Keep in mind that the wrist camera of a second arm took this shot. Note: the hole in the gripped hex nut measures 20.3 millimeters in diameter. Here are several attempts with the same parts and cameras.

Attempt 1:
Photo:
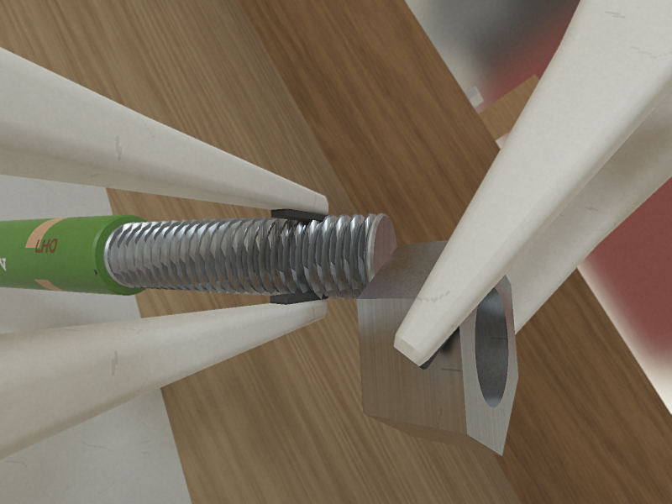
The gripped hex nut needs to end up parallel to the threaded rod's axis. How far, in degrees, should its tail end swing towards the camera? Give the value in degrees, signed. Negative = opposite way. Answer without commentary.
-13
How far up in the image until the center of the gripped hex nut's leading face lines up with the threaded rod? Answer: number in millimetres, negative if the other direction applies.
17

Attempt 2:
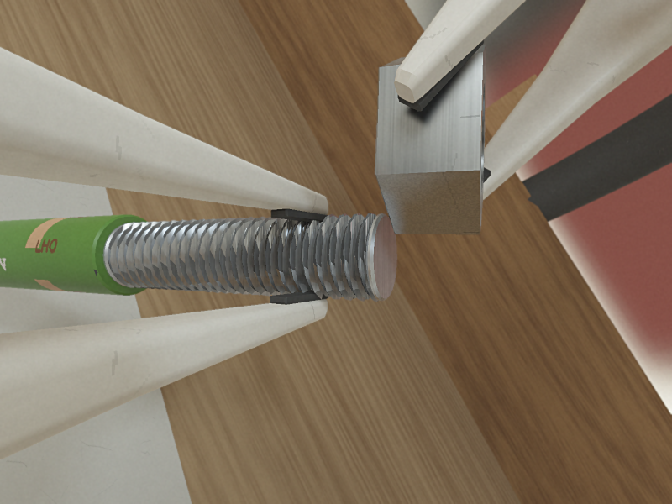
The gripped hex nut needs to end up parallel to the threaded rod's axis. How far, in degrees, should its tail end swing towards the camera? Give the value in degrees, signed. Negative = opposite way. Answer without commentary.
2
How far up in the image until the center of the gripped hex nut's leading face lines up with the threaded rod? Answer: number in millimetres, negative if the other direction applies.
-24

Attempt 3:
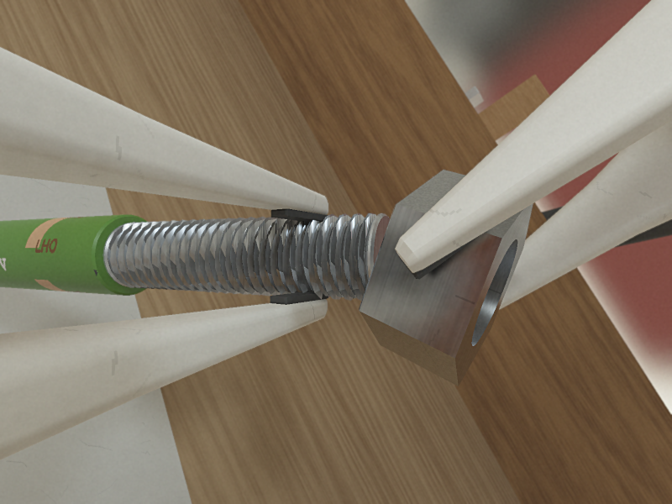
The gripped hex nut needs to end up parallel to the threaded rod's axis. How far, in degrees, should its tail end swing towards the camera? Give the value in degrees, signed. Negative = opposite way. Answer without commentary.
-7
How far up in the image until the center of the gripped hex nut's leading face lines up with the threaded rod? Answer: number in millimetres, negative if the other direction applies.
0
